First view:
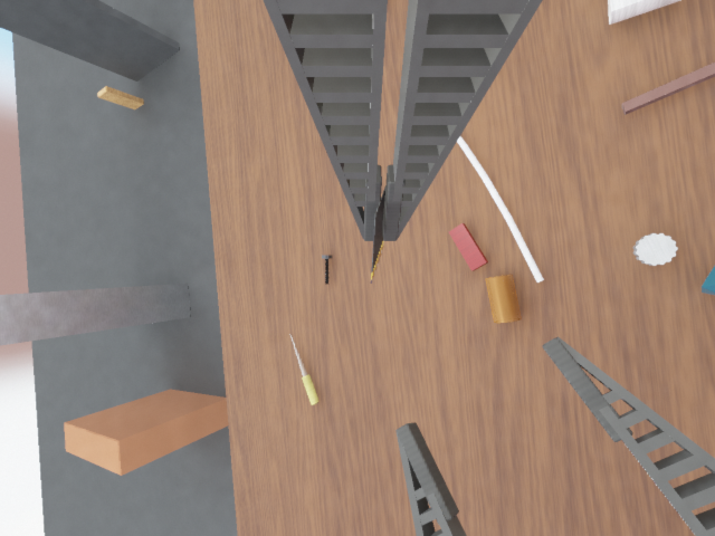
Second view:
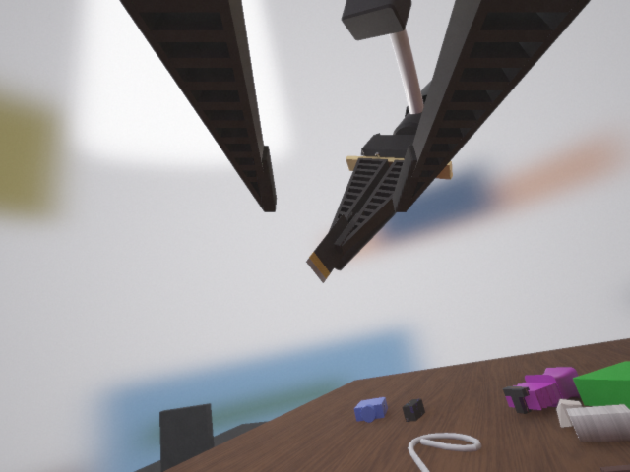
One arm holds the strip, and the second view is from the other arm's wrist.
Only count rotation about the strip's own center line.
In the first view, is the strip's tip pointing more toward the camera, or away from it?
away
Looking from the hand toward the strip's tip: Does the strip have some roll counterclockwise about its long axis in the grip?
no
